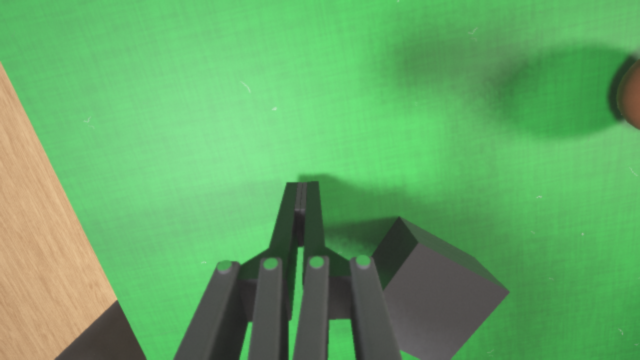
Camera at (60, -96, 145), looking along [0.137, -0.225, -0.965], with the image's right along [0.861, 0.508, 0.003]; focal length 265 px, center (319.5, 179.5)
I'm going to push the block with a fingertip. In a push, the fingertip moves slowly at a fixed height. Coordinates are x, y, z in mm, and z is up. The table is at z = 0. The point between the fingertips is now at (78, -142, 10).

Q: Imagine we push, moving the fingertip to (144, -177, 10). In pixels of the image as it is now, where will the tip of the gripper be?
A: (370, 298)

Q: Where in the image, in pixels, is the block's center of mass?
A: (419, 290)

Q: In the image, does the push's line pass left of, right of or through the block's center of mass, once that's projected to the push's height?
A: Left of it

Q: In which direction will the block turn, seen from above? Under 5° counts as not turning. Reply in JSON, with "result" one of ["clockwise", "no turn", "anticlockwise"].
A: {"result": "anticlockwise"}
